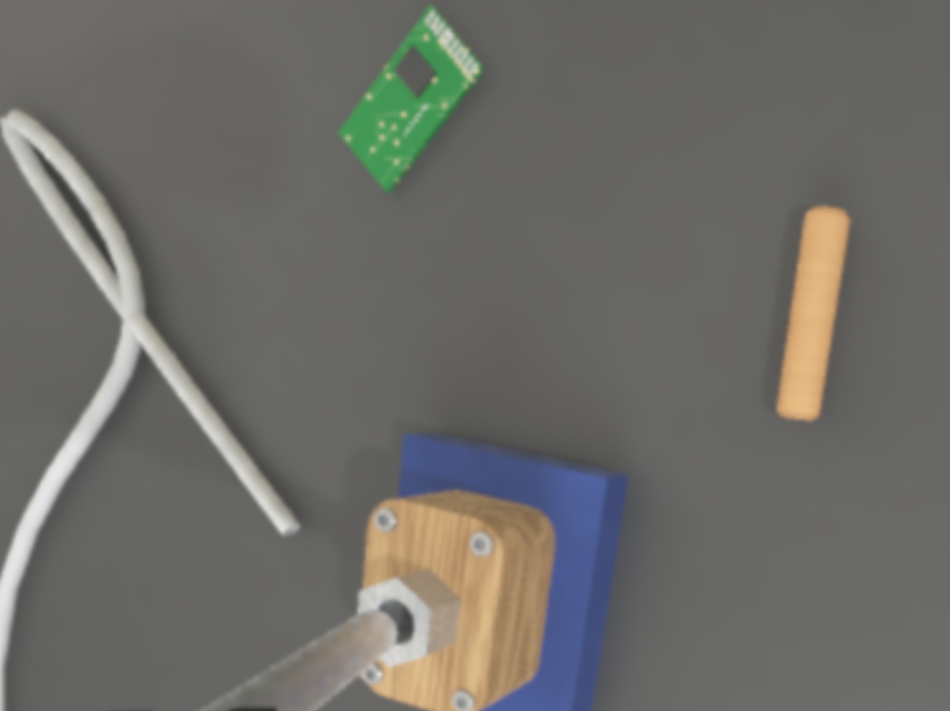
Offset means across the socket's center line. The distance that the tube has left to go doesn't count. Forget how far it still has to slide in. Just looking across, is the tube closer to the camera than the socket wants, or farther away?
closer
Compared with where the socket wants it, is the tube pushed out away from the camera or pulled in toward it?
Pulled in
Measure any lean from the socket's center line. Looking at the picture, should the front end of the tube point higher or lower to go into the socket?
lower
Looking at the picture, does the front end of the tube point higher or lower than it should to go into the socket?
higher
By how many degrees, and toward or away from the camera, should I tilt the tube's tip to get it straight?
18.8 degrees, toward the camera.
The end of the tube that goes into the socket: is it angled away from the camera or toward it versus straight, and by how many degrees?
Away from the camera, 18.8°
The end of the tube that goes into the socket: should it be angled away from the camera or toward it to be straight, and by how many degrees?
Toward the camera, 18.8°
